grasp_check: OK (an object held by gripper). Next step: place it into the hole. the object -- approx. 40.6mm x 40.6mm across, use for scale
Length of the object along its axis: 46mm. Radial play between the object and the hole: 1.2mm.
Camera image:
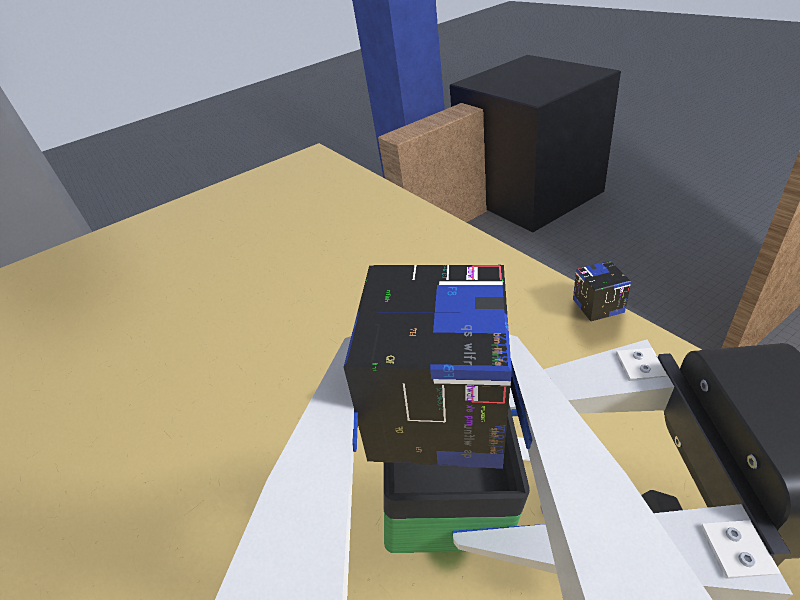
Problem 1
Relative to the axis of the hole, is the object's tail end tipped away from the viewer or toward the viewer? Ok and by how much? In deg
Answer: Toward, 2°
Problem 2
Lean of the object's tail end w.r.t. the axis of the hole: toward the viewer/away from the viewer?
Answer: Toward
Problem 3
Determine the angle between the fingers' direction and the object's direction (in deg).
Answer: 88°
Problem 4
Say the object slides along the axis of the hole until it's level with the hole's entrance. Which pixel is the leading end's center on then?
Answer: (432, 454)
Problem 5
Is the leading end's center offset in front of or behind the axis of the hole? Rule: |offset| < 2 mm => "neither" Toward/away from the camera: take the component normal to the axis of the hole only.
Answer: In front
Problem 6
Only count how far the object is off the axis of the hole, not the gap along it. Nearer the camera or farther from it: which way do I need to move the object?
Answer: Farther from it.
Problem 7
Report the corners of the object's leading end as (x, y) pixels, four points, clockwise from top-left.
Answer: (387, 364), (495, 366), (499, 467), (370, 460)
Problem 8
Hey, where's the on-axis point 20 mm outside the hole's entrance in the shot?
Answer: (455, 402)
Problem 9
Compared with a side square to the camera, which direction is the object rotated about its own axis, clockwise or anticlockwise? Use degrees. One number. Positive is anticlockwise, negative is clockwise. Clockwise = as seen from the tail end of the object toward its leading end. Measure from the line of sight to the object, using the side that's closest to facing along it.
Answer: -6
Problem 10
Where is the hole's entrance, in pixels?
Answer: (450, 435)
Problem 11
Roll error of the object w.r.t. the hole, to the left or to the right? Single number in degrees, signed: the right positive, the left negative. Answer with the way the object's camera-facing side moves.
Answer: -8
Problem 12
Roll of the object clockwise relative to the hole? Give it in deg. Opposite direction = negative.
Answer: 8
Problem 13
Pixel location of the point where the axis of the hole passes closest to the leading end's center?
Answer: (456, 390)
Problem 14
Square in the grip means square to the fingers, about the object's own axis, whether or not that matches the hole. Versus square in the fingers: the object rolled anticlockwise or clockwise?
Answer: Clockwise
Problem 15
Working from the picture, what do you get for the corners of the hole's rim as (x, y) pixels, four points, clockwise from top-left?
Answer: (392, 391), (496, 389), (518, 487), (394, 490)
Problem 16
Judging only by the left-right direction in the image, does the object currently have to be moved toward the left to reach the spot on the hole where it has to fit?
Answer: No
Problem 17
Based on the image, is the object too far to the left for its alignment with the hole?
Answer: Yes
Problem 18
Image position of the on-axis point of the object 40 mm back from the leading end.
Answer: (431, 324)
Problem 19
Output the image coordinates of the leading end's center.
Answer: (437, 410)
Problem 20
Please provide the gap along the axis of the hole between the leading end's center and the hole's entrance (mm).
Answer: 26.6 mm
